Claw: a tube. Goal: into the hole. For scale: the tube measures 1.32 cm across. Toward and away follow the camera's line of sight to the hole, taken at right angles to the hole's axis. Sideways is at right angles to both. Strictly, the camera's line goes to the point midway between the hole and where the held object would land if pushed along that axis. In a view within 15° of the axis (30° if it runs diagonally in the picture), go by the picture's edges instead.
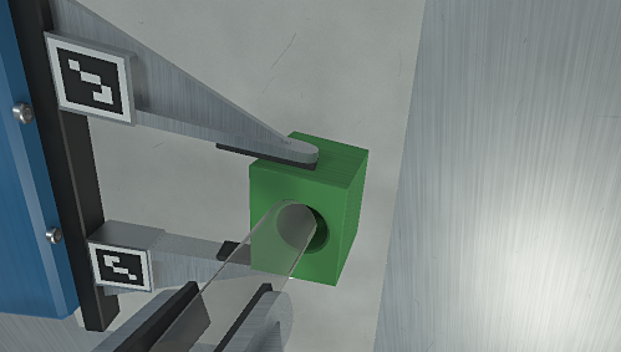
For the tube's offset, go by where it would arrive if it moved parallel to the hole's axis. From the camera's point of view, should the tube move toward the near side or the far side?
Toward the far side.
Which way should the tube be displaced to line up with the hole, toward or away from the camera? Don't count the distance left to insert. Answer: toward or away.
away
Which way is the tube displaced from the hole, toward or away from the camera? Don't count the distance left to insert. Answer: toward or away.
toward
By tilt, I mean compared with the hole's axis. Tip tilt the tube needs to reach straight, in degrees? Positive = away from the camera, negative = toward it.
+2°
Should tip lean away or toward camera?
away
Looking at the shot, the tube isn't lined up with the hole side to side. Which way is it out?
Left
